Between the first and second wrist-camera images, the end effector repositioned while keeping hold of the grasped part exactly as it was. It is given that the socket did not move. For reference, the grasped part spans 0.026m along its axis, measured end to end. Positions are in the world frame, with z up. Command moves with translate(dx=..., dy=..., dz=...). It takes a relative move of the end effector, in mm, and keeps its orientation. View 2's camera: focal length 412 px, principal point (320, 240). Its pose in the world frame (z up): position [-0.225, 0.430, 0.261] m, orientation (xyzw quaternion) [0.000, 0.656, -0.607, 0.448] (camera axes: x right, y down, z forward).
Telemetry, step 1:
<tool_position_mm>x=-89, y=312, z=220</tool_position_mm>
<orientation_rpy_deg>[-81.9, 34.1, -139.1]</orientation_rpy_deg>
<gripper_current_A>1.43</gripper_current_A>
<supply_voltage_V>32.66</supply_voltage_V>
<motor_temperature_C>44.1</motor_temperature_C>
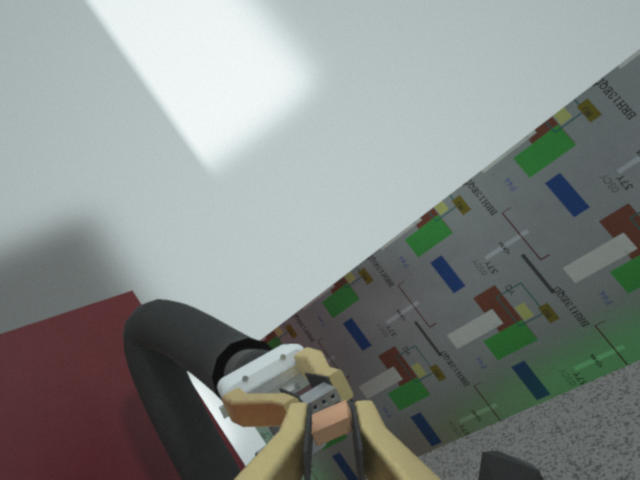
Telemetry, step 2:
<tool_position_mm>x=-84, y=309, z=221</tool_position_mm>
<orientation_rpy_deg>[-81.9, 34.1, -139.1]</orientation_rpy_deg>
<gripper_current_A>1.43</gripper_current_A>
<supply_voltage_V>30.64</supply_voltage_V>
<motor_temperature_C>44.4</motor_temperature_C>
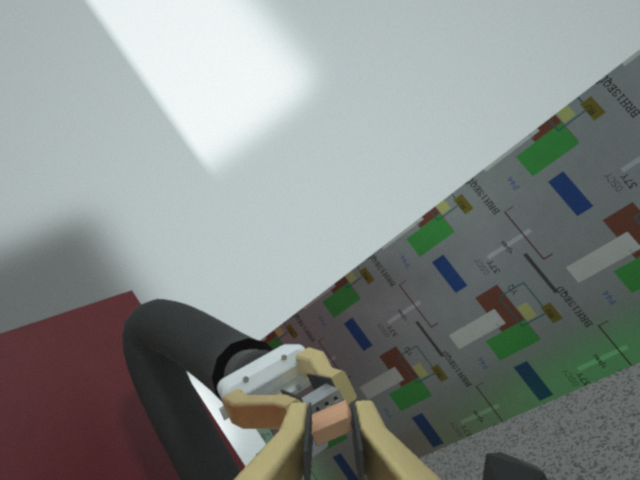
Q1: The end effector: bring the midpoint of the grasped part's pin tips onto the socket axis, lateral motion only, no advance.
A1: translate(dx=0, dy=0, dz=0)

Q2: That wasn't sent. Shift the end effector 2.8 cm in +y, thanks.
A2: translate(dx=0, dy=28, dz=0)

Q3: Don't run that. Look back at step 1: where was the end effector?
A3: x=-89, y=312, z=220

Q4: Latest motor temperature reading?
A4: 44.4 C
